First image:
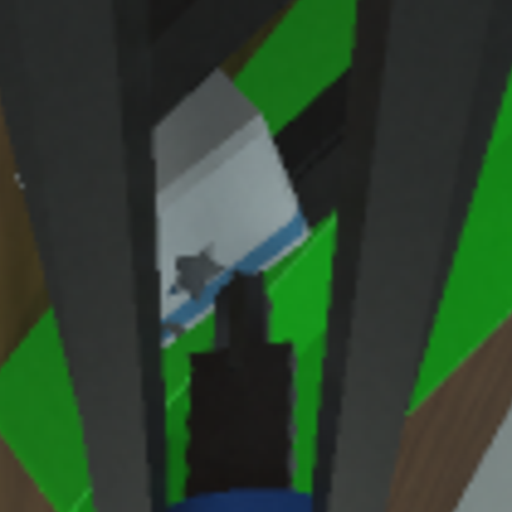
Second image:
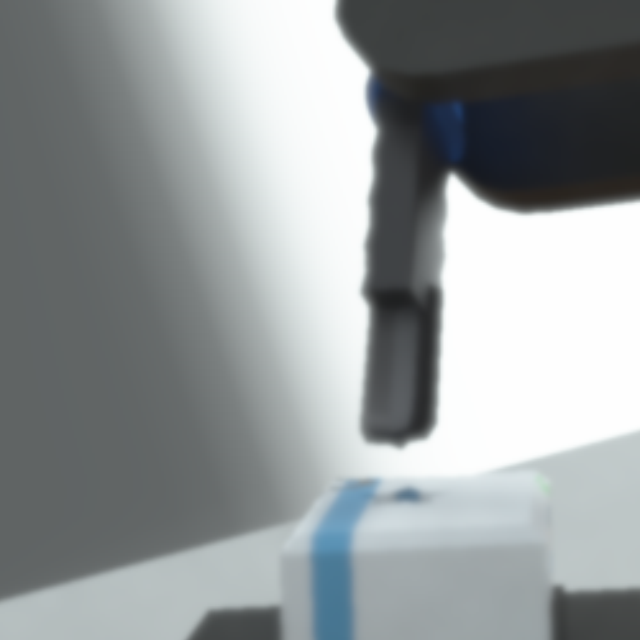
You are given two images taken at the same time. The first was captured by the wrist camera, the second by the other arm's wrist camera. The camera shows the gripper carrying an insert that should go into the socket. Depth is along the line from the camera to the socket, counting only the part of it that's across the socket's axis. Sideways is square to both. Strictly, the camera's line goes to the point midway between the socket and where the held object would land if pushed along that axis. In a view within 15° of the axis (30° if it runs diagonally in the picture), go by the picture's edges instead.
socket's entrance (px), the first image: (195, 273)
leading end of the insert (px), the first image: (245, 283)
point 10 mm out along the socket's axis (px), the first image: (242, 328)
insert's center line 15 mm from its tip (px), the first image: (242, 400)
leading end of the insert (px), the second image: (394, 438)
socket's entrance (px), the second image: (404, 496)
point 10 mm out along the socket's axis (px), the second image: (400, 367)
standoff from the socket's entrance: 5.0 mm
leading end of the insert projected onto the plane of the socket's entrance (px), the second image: (396, 505)
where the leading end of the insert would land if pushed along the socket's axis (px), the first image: (221, 255)
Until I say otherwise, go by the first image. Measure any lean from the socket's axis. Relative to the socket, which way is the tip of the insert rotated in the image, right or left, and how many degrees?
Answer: Right, 31 degrees
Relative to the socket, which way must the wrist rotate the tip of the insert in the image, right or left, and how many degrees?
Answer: Left, 31 degrees
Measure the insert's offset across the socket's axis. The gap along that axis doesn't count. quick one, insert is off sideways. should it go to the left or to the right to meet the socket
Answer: to the left
